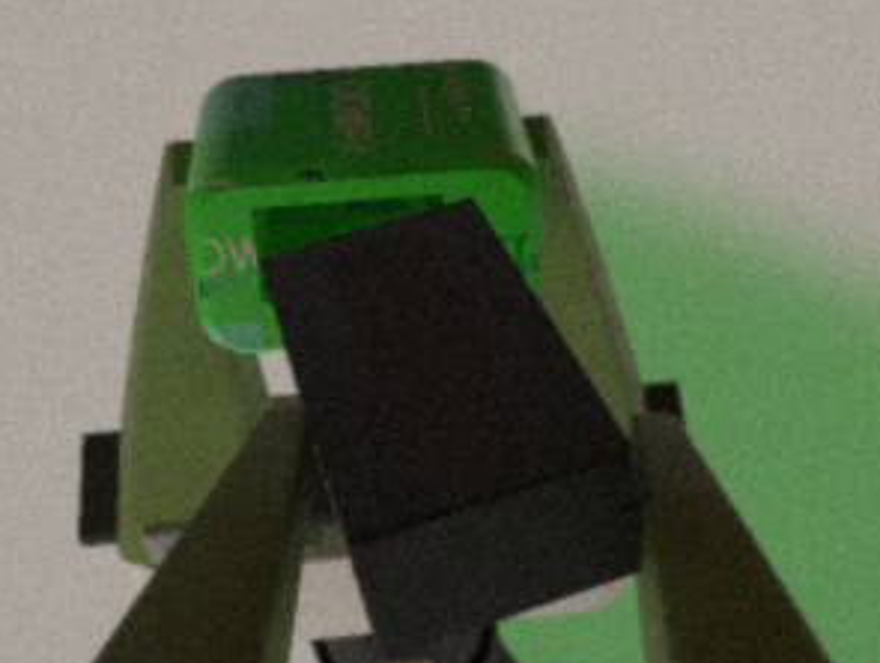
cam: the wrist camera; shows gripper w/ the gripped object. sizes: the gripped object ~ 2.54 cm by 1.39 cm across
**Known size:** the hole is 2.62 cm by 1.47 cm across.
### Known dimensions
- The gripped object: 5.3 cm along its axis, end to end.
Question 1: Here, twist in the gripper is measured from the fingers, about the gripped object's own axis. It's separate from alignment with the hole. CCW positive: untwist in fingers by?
-12°
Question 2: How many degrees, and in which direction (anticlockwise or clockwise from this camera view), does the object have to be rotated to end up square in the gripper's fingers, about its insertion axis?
12°, clockwise
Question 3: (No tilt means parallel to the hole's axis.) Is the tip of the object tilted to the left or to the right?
The tip is tilted to the left.
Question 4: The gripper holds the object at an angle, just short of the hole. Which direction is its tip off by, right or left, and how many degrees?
Left, 10 degrees
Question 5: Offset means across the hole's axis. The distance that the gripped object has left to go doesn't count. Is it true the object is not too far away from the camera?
Yes
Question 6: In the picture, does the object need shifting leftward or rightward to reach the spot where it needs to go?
It needs shifting leftward.
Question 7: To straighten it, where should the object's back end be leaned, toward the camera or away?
It should be leaned away from the camera.
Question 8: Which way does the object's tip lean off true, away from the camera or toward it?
Away
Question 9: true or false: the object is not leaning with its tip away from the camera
false
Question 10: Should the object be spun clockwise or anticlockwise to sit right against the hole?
clockwise
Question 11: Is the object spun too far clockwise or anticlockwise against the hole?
anticlockwise
